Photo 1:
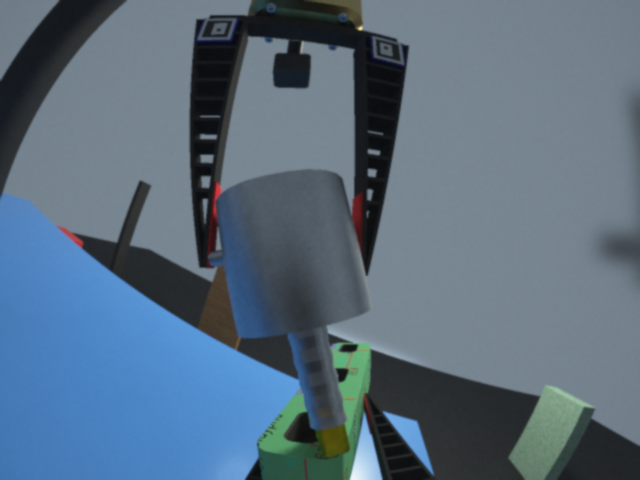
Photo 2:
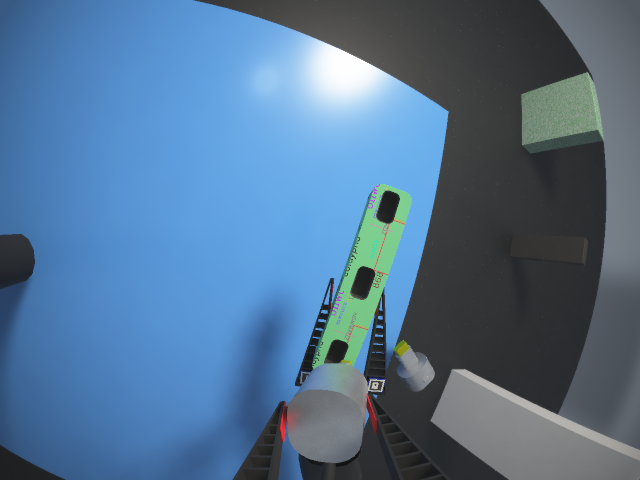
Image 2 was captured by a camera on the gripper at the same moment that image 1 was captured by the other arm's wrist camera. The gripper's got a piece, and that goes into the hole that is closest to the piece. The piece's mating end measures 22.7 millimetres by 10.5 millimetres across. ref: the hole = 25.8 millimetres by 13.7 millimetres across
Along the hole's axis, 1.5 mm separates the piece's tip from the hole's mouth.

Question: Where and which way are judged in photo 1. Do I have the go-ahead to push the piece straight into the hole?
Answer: No. Swing the piece's tail end 10 deg right and 2 deg towards the camera, pivoting on its tip. Roll it 19 deg clockwise, as seen from its tail end. Shift the piece 10.0 mm left and 15.3 mm away from the camera. Then push it straight in.
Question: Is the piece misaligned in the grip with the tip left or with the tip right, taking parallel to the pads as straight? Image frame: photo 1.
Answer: right
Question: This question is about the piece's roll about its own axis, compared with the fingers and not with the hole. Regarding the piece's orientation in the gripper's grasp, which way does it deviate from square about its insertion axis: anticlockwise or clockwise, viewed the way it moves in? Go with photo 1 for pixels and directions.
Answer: Clockwise
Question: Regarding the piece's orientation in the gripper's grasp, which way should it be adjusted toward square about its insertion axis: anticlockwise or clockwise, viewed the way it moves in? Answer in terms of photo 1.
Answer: Anticlockwise
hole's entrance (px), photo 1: [307, 426]
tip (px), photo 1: [333, 441]
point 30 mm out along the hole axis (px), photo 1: [304, 364]
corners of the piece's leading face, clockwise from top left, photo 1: [318, 431], [341, 426], [351, 451], [323, 458]
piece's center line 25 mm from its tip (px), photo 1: [319, 386]
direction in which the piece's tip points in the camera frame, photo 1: [0.21, 0.97, -0.15]
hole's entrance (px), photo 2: [336, 354]
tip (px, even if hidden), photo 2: [345, 371]
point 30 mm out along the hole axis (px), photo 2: [336, 368]
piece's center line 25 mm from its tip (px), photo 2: [341, 382]
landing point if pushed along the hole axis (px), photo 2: [345, 370]
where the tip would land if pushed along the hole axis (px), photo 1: [333, 444]
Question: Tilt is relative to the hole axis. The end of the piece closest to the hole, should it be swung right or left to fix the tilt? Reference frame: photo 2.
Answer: It should be swung left.
